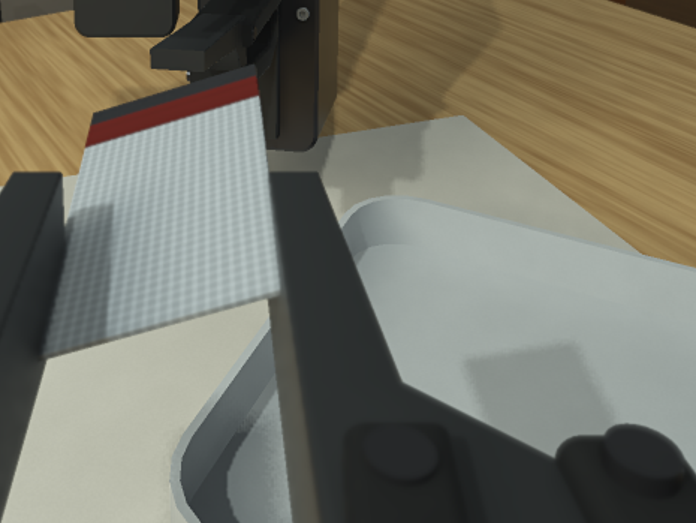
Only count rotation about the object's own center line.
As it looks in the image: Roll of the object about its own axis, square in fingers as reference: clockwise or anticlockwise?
anticlockwise

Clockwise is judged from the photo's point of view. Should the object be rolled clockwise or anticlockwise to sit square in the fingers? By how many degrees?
clockwise, 18.6 degrees

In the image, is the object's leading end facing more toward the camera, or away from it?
away

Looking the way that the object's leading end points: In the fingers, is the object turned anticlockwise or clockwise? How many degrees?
anticlockwise, 18.6 degrees
